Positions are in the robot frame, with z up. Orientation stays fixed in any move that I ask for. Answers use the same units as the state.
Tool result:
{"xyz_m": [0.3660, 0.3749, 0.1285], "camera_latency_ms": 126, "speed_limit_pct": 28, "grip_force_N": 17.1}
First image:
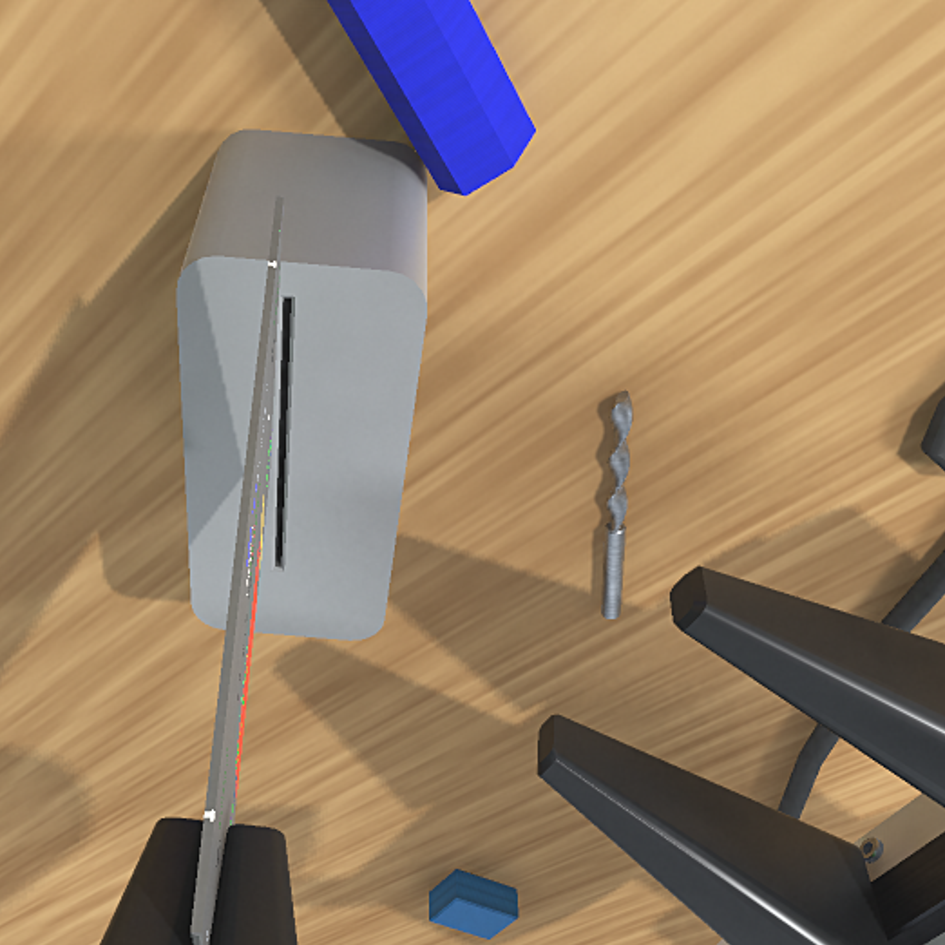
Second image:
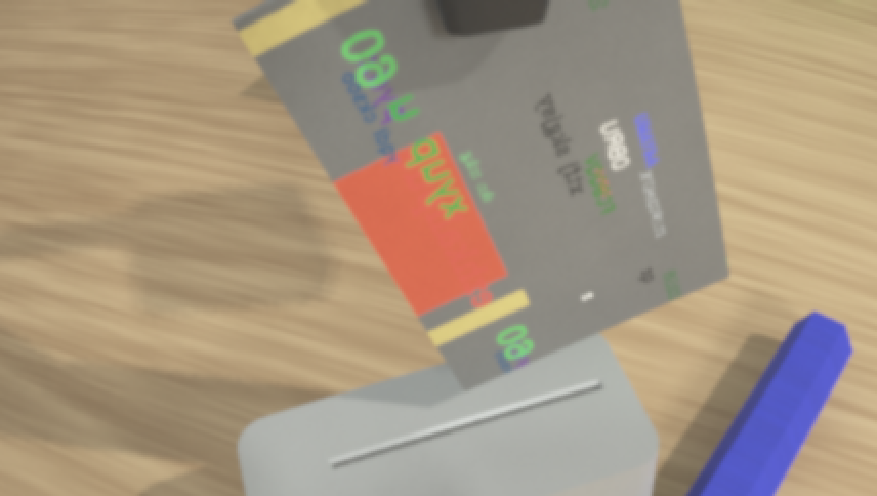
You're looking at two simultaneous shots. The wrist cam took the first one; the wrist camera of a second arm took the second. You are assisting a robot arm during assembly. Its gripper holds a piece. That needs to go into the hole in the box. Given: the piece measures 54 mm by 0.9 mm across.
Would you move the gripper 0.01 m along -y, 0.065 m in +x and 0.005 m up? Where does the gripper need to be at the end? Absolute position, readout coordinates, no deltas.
[0.4310, 0.3649, 0.1335]
